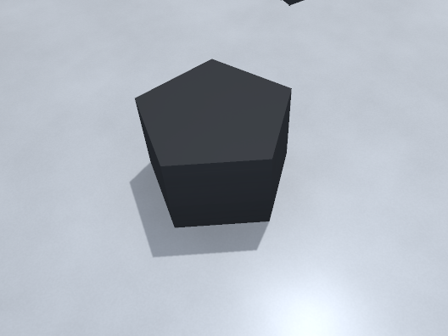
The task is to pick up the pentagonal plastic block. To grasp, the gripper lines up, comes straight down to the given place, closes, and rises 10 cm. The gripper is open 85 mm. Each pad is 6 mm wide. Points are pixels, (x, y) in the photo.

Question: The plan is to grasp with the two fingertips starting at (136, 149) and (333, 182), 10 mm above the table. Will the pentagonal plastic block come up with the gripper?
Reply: Yes
